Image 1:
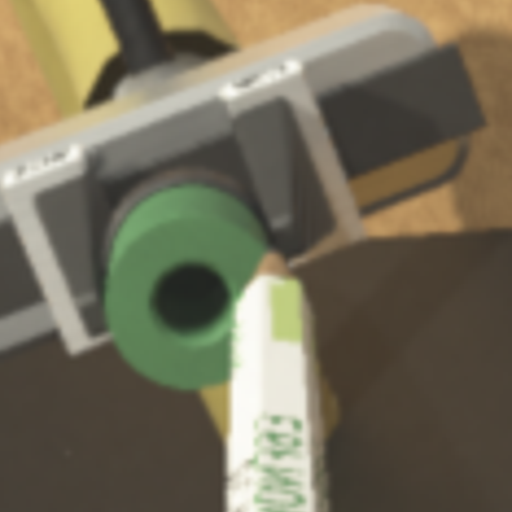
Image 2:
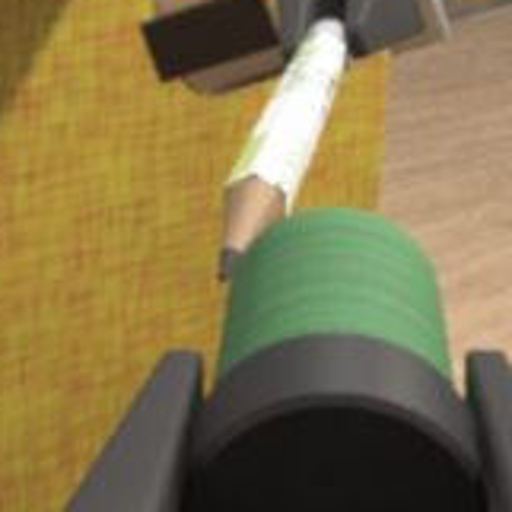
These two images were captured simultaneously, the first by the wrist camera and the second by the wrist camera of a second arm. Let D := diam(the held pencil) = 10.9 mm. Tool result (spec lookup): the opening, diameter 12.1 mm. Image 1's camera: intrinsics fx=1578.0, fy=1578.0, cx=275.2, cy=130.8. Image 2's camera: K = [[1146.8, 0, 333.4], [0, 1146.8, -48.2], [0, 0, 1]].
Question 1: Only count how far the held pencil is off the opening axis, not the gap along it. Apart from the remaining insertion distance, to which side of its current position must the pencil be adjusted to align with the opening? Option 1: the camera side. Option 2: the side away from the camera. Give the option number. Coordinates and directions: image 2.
2
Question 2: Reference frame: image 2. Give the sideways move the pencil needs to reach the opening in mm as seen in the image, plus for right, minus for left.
+15 mm
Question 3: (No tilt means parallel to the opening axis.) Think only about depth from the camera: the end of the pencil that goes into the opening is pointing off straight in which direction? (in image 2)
Toward the camera
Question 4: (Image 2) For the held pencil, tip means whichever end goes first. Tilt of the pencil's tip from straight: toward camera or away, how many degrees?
Toward, 6°
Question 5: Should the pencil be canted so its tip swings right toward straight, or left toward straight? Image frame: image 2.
Right
